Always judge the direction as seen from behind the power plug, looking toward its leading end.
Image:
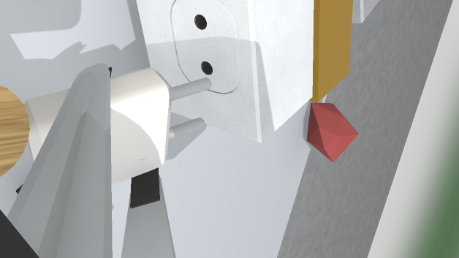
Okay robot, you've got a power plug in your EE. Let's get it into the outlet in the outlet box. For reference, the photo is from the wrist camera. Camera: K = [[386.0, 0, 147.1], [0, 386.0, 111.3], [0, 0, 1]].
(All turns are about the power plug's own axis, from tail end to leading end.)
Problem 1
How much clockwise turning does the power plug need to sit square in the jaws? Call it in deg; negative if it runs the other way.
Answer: -18.6
